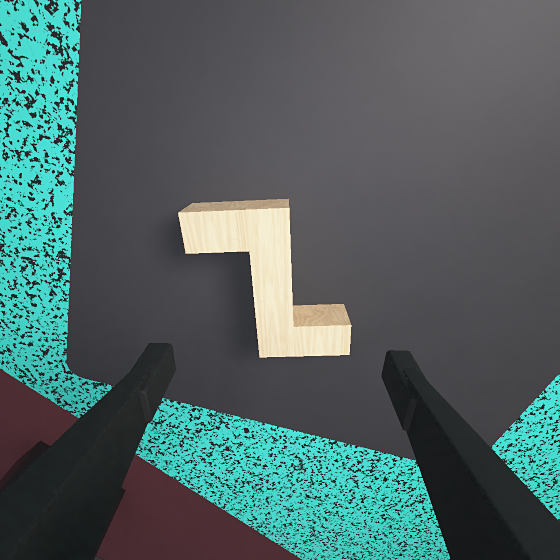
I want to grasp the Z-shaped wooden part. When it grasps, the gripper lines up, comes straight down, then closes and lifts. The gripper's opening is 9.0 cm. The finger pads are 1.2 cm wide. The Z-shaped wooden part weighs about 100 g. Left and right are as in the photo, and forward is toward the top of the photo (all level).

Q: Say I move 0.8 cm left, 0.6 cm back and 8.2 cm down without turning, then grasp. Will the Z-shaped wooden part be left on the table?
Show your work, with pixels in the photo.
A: Open fingertips: (204, 287) and (335, 291)
Their height above the table: 3.4 cm
Way in: clear.
Between the pads: nothing. They close 0.2 cm short of it.
Answer: Yes.

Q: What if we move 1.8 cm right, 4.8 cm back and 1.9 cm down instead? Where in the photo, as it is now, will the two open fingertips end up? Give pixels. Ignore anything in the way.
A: (230, 405) and (393, 410)

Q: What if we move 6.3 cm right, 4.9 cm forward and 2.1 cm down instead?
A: (322, 235) and (536, 241)

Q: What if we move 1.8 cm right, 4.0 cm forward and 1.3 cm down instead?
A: (213, 259) and (430, 266)

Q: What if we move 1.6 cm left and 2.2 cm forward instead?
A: (127, 312) and (351, 319)

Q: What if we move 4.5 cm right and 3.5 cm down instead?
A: (280, 316) and (450, 321)

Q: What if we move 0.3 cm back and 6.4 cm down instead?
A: (209, 295) and (352, 299)

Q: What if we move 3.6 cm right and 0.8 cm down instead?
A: (260, 346) and (458, 352)

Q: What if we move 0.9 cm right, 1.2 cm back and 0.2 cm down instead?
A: (200, 375) and (397, 381)
